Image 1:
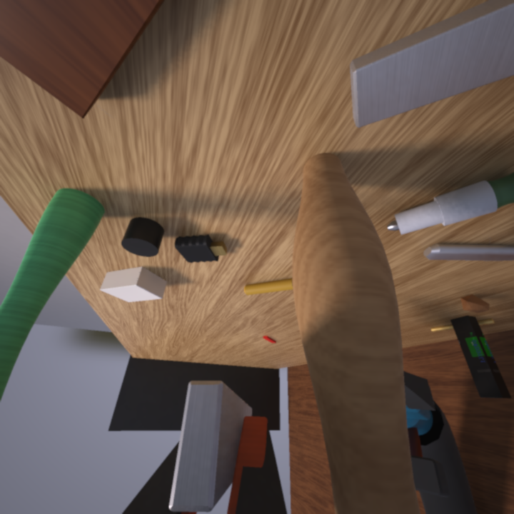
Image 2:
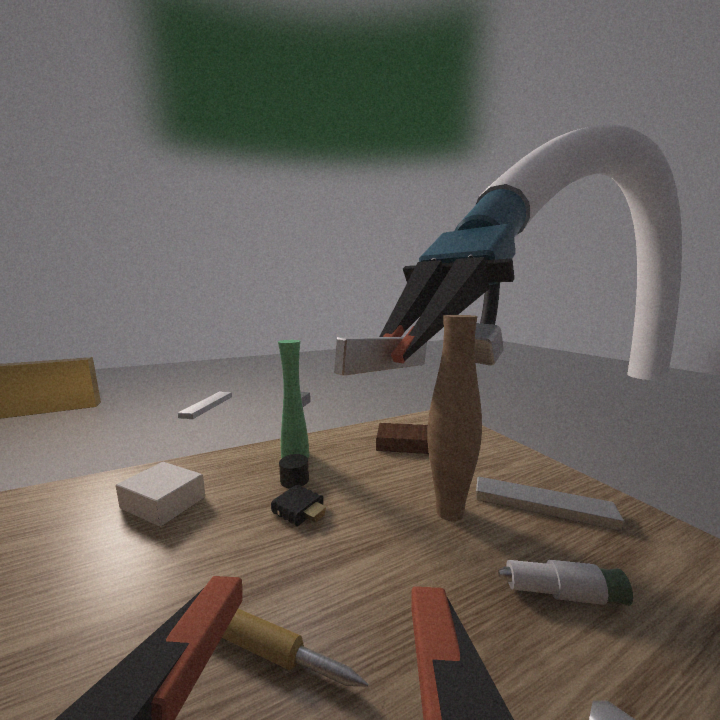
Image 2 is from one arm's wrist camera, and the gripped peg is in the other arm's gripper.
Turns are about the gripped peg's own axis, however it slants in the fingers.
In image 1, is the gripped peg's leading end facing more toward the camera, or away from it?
away
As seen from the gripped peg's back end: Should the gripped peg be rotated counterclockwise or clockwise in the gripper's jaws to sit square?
clockwise
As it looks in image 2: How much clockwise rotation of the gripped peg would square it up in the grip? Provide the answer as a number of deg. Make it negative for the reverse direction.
-2
